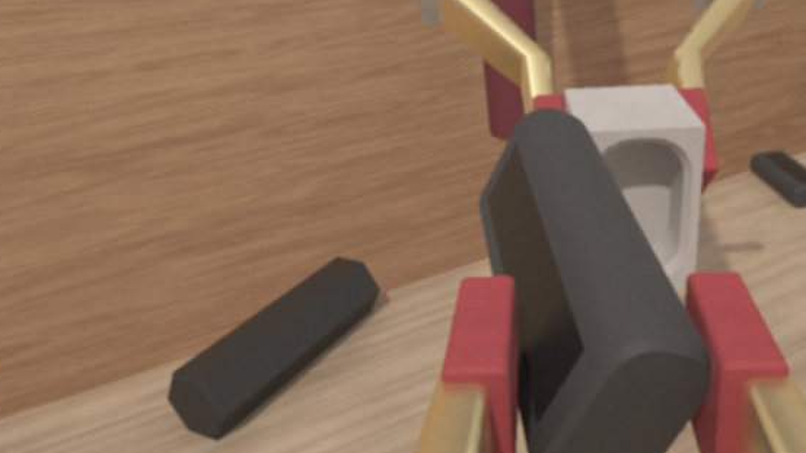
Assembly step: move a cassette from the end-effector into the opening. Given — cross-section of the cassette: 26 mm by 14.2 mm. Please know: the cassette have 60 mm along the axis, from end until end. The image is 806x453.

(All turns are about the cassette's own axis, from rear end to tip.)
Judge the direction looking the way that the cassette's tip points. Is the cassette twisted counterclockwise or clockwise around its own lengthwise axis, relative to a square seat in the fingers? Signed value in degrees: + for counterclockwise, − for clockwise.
-28
